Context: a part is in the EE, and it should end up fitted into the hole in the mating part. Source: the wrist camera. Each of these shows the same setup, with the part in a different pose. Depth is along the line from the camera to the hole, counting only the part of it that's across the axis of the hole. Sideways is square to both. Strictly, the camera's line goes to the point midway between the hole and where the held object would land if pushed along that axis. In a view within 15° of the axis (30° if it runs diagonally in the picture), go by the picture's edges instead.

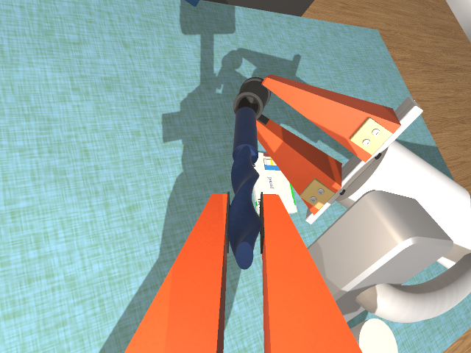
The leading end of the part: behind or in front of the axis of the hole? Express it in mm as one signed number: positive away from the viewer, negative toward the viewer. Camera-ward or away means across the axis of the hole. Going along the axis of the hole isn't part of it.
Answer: 2.4
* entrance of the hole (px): [247, 107]
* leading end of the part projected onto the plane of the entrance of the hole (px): [247, 111]
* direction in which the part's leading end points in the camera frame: [0.03, -0.54, 0.84]

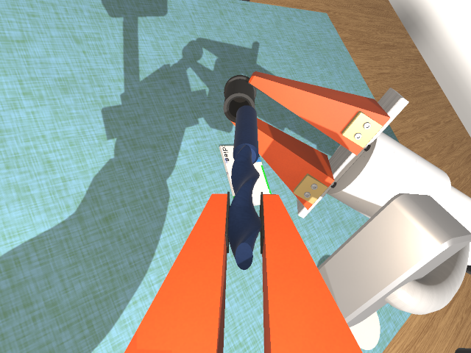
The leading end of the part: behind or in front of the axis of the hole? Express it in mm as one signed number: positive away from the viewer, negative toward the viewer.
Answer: 3.4
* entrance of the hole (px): [239, 108]
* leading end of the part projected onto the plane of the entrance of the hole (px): [246, 114]
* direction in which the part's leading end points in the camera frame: [0.04, -0.55, 0.83]
